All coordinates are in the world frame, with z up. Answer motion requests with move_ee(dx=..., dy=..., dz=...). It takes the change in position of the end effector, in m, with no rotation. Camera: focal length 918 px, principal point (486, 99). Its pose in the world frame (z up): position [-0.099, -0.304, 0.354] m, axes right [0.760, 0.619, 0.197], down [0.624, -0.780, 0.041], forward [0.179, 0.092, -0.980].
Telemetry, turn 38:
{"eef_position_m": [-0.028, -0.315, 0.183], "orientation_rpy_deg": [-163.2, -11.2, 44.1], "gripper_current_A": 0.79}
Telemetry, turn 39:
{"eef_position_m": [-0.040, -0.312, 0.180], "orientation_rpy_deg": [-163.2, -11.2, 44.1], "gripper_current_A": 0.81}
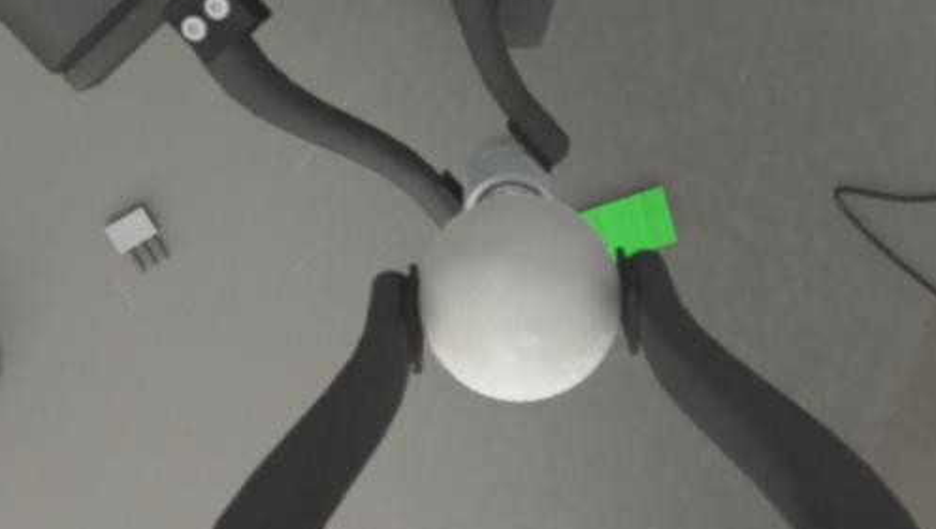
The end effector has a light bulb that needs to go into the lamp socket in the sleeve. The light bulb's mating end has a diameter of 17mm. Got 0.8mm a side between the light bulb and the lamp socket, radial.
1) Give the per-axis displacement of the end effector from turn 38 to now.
[-0.012, 0.003, -0.003]
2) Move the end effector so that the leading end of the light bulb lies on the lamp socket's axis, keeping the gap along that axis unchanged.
move_ee(dx=0.000, dy=0.000, dz=0.000)
